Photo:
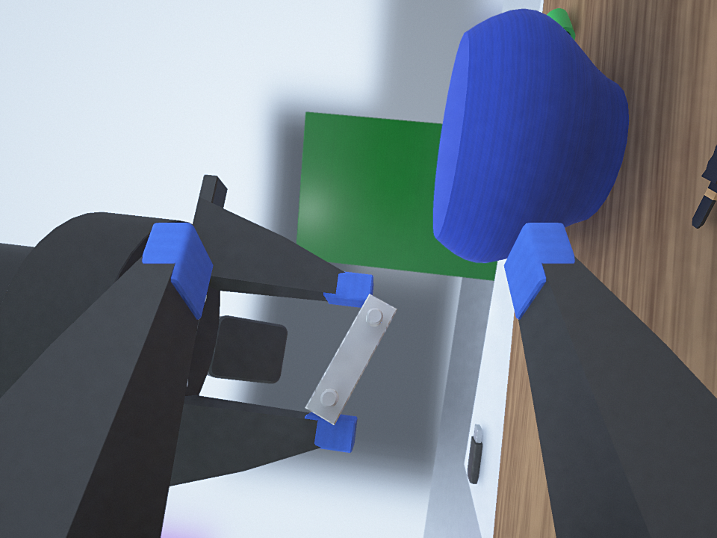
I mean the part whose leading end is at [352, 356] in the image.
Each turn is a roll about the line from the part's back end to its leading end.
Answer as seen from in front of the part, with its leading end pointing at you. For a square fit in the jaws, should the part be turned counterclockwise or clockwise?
counterclockwise
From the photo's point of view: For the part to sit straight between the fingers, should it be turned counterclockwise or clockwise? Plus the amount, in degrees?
22° counterclockwise
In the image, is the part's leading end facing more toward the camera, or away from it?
toward
